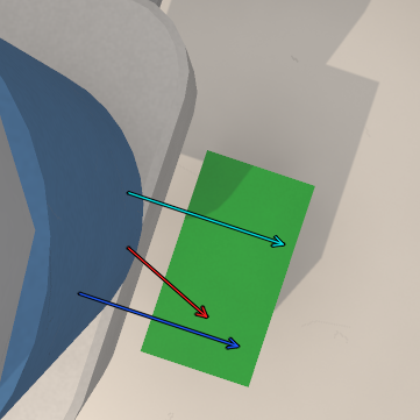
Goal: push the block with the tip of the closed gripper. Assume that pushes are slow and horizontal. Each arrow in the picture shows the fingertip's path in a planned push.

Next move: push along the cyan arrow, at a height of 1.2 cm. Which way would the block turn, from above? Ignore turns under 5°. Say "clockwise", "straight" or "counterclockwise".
clockwise
